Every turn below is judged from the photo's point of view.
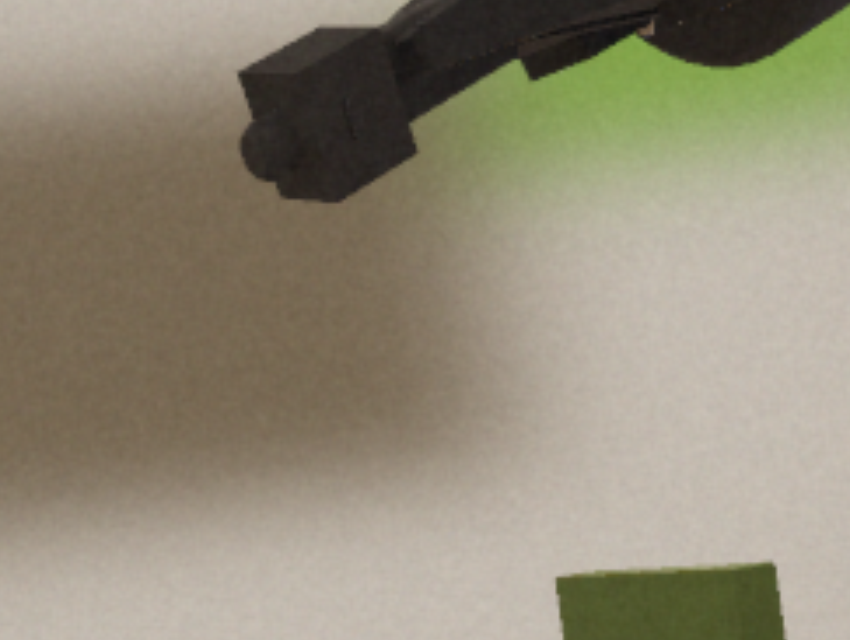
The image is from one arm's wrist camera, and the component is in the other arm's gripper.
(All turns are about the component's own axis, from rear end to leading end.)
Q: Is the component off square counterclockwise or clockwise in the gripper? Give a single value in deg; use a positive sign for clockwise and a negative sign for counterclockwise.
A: 16

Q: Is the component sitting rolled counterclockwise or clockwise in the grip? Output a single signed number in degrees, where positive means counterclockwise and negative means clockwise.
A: -16
